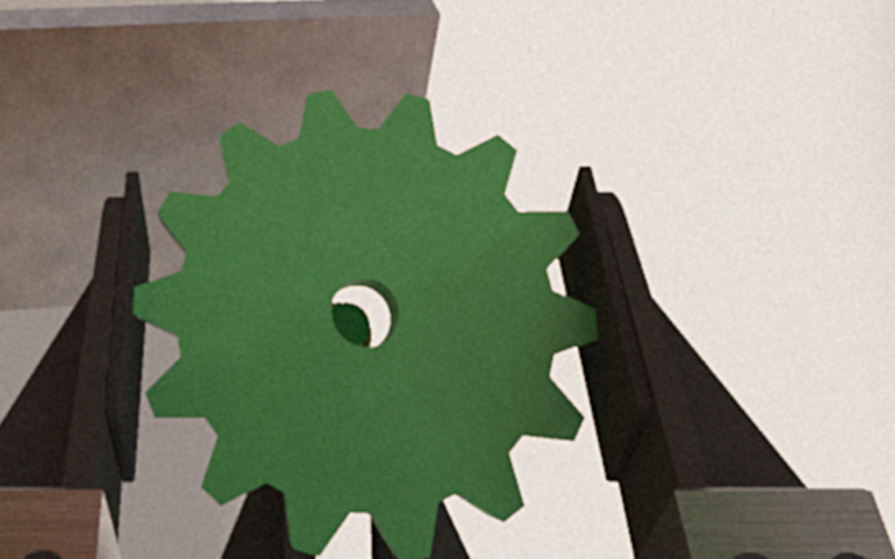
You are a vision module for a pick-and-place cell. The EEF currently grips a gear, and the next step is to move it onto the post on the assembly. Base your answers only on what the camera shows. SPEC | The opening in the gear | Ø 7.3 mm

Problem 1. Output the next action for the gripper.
It's lined up and straight, so push it straight on.
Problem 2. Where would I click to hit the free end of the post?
(347, 325)
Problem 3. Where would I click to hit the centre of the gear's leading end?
(357, 318)
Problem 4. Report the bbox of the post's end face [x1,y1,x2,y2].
[323, 302, 370, 349]
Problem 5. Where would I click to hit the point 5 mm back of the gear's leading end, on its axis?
(362, 314)
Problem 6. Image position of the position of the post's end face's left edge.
(323, 325)
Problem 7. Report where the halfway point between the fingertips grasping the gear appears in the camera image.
(353, 210)
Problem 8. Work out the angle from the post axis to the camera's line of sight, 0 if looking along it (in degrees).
5°
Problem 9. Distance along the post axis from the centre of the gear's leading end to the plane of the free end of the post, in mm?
Can't tell exactly from nearly end-on: roughly 2 to 18 mm. A side view would settle it.
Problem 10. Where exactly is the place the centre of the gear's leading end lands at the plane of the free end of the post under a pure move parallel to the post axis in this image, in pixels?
(350, 326)
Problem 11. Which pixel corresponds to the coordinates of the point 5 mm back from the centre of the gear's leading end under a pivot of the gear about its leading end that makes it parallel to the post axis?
(360, 314)
